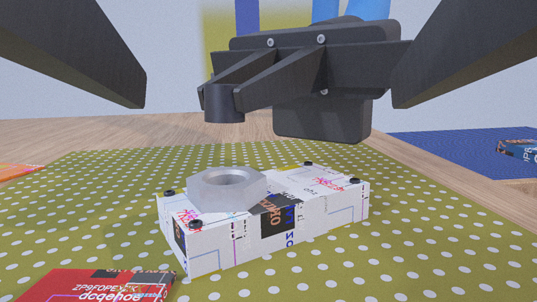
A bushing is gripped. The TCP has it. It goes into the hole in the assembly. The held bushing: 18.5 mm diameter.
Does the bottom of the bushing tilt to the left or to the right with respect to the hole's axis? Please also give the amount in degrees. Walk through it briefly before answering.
Bottom at (224, 121)
10 mm back along its center line: (224, 99)
If it were straight, that would be at (223, 99)
The difference has a component of 1.2 px to the right
At about 2.23 px/mm, that's 1.2 / 2.23 = 0.5 mm
Its tail end leans asin(0.5 / 10) = 3° that way, so its bottom points to the left
=> Left, 3°
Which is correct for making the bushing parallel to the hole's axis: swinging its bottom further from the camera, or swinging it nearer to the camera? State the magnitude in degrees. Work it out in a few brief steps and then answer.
If it were straight, the bushing would be seen about 81° from end-on
It's seen about 84° from end-on
Its tail end leans 84 - 81 = 3° further from the camera, so its bottom points nearer to the camera
=> Further, 3°
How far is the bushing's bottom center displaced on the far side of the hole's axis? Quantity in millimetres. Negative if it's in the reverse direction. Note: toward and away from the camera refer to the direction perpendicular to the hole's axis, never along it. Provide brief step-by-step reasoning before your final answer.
Bottom at (224, 121), hole at (226, 176)
Gap along the axis ≈ 27.0 mm
Pushed straight in, it lands at (228, 177)
Its miss has a component of 0.3 px nearer to the camera
Scale that way ≈ 0.66 px/mm
Offset = 0.3 / 0.66 = 0.5 mm
=> -0.5
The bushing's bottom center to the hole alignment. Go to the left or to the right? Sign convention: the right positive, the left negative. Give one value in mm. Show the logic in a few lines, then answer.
Bottom at (224, 121), hole at (226, 176)
Gap along the axis ≈ 27.0 mm
Pushed straight in, it lands at (228, 177)
Its miss has a component of 2.2 px to the right
Scale that way ≈ 2.1 px/mm
Offset = 2.2 / 2.1 = 1.0 mm
=> -1.0
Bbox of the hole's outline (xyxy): [205, 170, 246, 183]
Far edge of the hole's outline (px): (225, 170)
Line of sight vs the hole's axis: 72°
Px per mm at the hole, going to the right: 2.1
